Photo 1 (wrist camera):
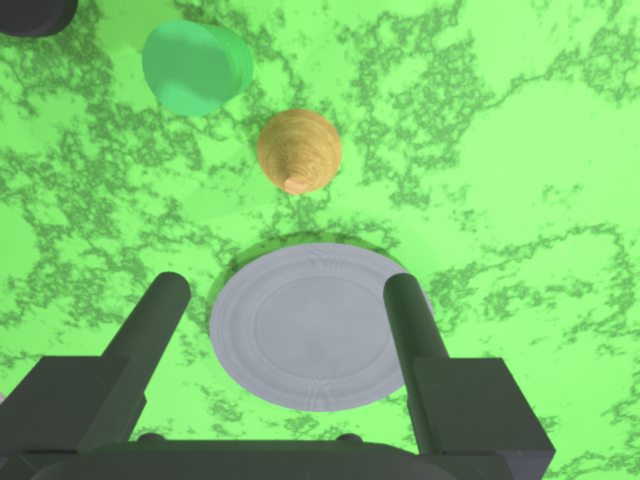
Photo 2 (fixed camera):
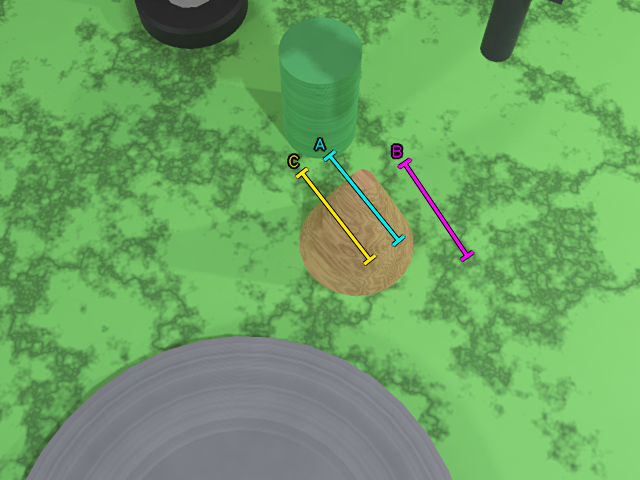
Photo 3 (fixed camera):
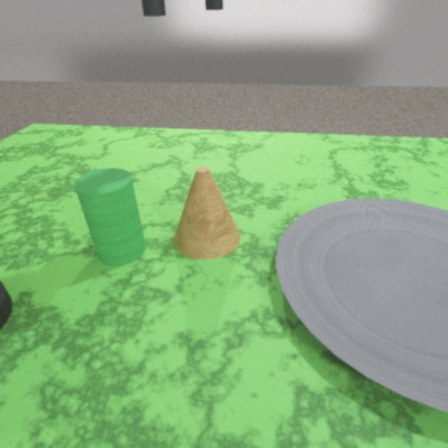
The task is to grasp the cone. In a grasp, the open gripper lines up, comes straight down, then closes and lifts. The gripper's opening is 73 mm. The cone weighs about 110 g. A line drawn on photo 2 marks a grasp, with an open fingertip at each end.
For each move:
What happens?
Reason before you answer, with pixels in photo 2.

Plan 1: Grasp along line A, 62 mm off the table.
Open fingertips: (329, 155) and (398, 240)
Way in: clear.
The fingers overlap it by 27 mm from their tips.
Width at the pads: 33 mm
Once gripped, the pads press on it about 20° from head-on.
Weight: about 110 g
Center of mass: (358, 225), 3 mm horizontally from the middle of where it's gripped
The pads can hold that.
Answer: It's held firmly, and lifts cleanly.
